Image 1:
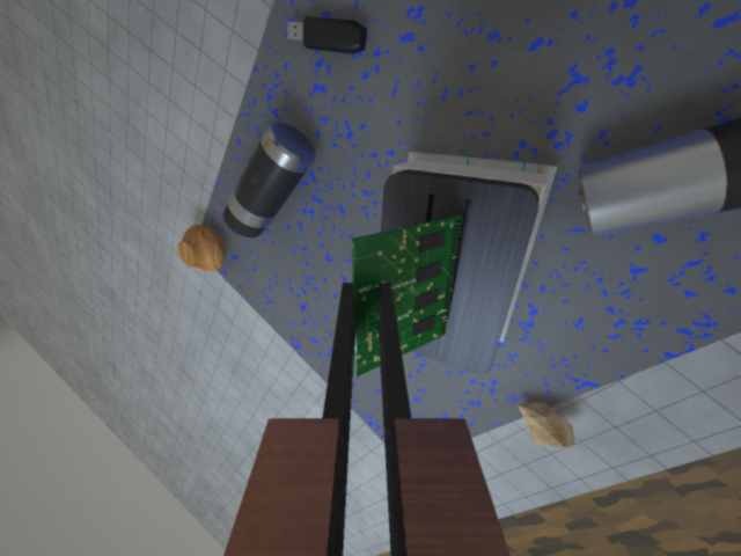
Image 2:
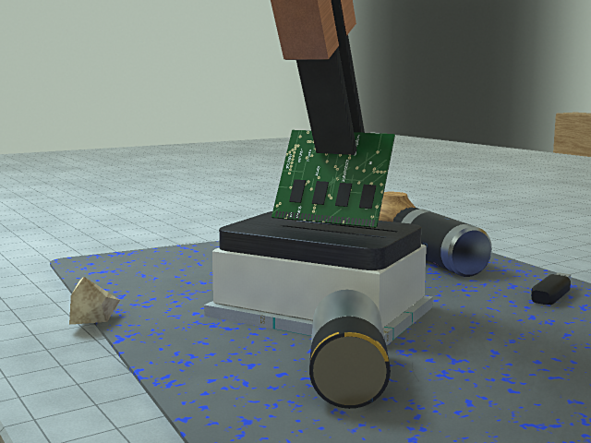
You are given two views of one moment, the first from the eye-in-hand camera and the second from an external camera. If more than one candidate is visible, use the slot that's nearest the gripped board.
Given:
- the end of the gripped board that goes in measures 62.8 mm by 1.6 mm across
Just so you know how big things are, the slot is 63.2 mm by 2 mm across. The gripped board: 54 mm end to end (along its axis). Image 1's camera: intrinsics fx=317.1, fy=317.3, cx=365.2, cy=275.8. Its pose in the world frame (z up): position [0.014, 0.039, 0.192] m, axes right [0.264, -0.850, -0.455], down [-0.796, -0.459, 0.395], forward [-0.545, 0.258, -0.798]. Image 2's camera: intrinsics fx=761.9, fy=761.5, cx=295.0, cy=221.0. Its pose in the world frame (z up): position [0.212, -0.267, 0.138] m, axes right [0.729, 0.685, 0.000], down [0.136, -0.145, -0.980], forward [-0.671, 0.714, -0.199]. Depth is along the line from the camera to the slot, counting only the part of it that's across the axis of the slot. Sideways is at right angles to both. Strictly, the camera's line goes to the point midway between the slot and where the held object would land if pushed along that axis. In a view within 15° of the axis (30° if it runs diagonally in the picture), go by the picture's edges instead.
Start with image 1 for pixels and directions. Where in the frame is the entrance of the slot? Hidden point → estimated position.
(456, 266)
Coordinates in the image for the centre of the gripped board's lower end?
(451, 280)
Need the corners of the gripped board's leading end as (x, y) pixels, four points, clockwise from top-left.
(458, 217), (461, 218), (445, 333), (443, 331)
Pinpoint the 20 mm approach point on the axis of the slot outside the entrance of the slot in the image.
(445, 283)
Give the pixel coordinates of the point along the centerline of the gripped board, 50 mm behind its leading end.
(363, 311)
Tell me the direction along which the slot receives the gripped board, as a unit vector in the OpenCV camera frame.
[0.46, -0.39, 0.80]
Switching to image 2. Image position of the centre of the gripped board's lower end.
(322, 222)
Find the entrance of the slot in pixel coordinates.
(331, 231)
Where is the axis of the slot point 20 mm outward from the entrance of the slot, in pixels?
(332, 195)
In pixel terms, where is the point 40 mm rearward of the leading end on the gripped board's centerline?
(337, 155)
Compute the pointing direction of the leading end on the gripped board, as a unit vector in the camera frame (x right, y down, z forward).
[-0.21, 0.94, -0.26]
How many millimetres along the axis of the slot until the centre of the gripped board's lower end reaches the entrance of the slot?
4.3 mm
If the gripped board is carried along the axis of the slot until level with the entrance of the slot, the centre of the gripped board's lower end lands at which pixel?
(322, 230)
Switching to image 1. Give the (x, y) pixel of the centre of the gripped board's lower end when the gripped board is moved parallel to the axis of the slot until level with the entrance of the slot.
(453, 276)
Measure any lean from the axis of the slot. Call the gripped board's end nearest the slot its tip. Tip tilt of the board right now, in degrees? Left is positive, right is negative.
-27°
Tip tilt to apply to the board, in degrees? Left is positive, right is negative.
+27°
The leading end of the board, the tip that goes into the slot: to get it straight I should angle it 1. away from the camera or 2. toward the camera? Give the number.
1
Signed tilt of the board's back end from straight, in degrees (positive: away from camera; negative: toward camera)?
+11°
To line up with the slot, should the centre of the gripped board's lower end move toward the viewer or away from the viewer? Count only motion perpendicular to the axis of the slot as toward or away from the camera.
Toward
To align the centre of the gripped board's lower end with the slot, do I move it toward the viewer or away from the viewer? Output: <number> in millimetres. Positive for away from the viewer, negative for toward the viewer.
-5.6
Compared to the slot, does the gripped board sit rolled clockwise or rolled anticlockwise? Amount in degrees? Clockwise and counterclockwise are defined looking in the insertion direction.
Anticlockwise, 3 degrees
